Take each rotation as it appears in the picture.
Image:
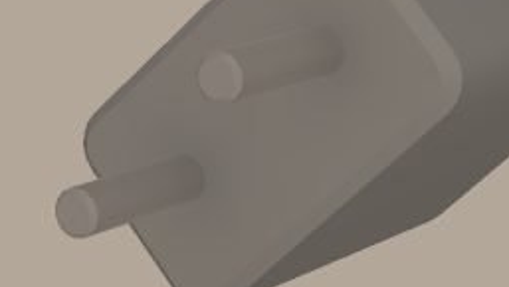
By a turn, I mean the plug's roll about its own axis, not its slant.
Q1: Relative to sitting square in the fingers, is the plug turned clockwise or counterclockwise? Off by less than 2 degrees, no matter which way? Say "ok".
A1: Counterclockwise
